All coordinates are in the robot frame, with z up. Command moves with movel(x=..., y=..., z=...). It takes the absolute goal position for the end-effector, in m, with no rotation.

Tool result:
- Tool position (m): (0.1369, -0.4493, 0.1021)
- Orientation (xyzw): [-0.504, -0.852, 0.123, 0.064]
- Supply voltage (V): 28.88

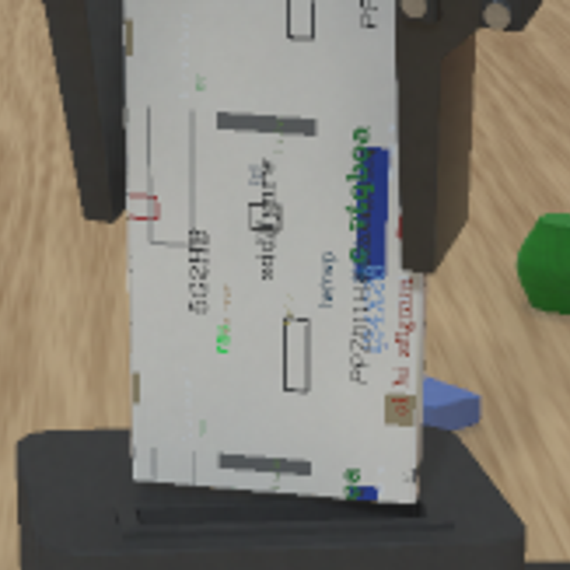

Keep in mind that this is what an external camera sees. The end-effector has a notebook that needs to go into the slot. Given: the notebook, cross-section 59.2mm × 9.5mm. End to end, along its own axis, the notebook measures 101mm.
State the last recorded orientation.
[-0.504, -0.852, 0.123, 0.064]
